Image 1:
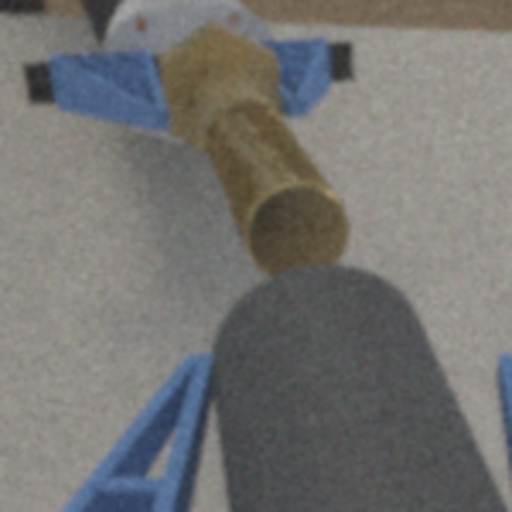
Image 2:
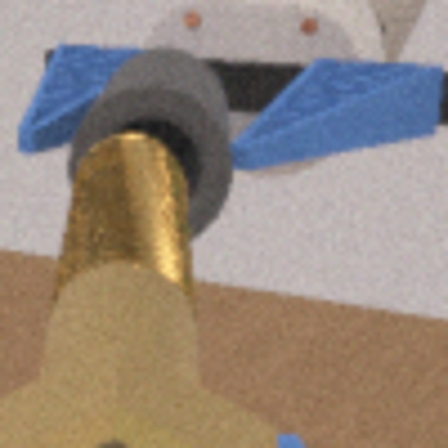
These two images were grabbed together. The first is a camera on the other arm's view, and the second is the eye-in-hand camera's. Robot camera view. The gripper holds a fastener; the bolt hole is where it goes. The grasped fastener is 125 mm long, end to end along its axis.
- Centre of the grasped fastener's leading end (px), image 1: [298, 234]
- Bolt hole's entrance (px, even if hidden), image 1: [318, 358]
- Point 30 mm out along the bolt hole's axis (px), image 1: [291, 265]
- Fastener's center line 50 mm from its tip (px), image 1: [256, 157]
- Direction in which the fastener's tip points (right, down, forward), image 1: [0.25, 0.46, -0.85]
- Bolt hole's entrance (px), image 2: [150, 170]
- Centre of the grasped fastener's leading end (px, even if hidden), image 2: [129, 188]
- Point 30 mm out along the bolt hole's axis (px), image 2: [143, 199]
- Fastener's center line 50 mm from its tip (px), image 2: [124, 292]
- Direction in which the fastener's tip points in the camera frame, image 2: [0.01, -0.47, 0.88]
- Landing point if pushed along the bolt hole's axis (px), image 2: [139, 155]
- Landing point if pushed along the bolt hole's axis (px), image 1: [332, 340]

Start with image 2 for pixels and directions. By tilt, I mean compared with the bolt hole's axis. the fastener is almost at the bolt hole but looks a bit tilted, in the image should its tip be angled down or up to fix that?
its tip should be angled down.

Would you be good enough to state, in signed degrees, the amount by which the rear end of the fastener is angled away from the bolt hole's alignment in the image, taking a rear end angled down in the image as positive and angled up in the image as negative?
+6°

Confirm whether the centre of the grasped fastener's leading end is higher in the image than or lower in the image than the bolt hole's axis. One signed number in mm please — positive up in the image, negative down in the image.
3.0

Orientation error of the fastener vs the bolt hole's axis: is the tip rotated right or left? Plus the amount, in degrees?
Left, 2 deg

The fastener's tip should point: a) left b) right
b

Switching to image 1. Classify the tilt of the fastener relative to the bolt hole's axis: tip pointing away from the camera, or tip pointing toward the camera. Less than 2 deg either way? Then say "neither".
Toward

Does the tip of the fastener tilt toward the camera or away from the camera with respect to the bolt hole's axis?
Toward

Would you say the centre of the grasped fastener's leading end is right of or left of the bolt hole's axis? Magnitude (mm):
Right, 2.9 mm

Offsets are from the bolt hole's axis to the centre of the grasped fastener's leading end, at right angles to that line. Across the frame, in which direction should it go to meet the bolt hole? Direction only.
left

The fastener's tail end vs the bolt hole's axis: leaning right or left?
Left
